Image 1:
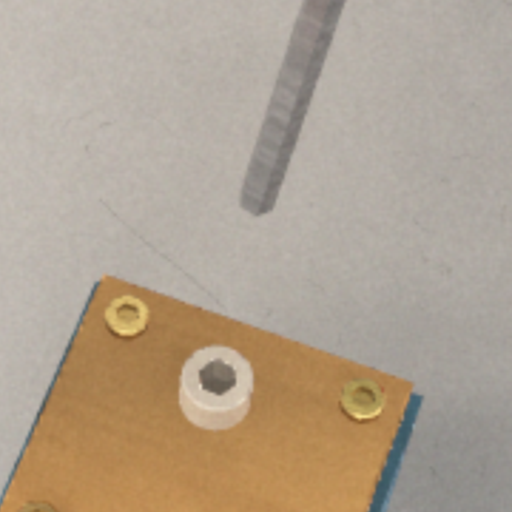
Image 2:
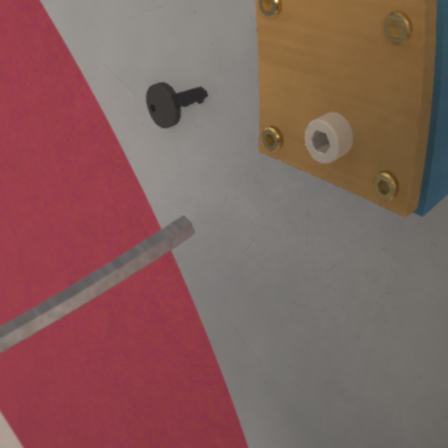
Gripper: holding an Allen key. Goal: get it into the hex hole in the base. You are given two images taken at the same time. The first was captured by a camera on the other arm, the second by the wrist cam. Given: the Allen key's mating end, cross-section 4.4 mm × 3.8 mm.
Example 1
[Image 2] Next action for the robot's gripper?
Swing the Allen key's back end 7 degrees up in the image and 11 degrees towards the camera, pivoting on its tip. Twist it 10 degrees counterclockwise, as seen from its back end. Move the Allen key 2.6 mm up in the image and 3.0 mm towards the camera. Then slide it straight in.
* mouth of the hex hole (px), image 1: x=217, y=377
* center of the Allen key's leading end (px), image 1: x=255, y=203
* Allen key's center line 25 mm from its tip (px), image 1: x=306, y=52
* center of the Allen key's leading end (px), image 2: x=188, y=225
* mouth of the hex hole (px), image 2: x=320, y=142
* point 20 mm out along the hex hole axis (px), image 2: x=261, y=172
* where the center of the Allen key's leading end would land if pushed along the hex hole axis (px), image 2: x=316, y=158
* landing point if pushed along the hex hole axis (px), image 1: x=233, y=353
